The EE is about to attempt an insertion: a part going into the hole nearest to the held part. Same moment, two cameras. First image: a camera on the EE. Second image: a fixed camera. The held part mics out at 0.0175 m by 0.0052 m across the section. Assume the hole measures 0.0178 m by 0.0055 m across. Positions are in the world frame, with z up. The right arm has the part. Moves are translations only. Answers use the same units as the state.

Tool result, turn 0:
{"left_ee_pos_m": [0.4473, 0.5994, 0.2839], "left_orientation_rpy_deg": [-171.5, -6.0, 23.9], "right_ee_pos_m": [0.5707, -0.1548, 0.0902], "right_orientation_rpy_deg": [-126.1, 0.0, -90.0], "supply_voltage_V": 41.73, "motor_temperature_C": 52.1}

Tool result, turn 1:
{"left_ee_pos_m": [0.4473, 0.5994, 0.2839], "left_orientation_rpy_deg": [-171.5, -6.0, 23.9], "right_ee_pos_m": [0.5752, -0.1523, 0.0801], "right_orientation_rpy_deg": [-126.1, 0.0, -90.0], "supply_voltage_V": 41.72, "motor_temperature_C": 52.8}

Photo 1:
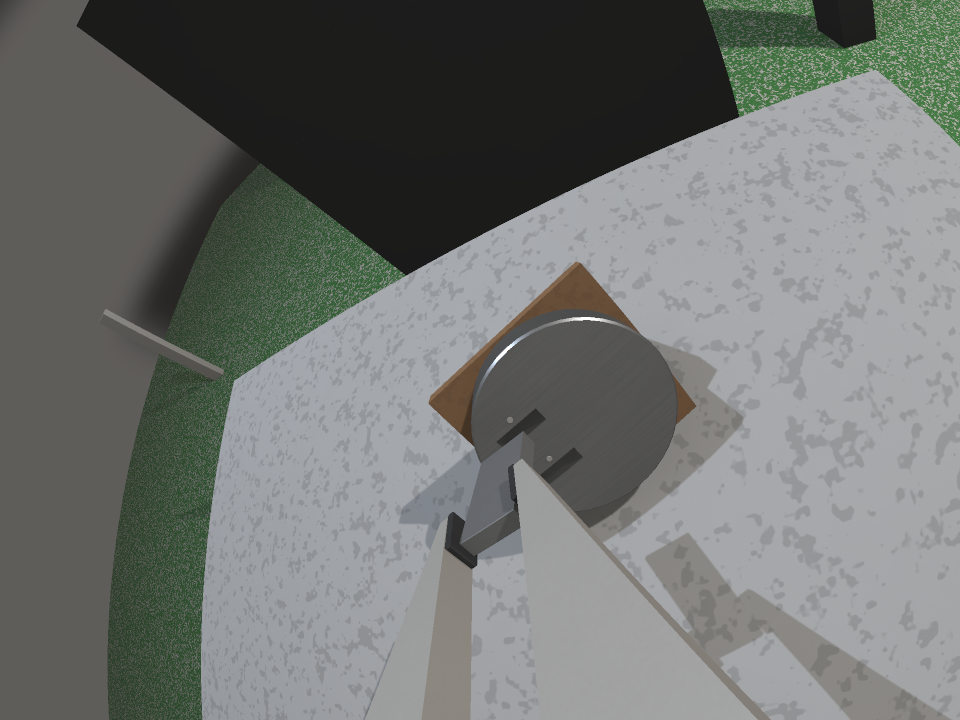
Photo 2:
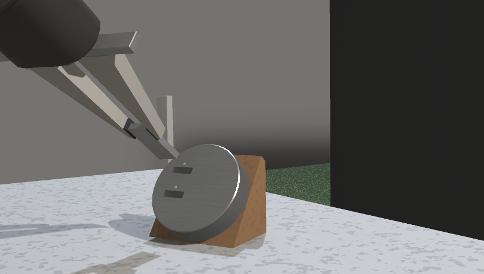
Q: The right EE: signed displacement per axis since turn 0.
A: [0.0045, 0.0025, -0.0101]
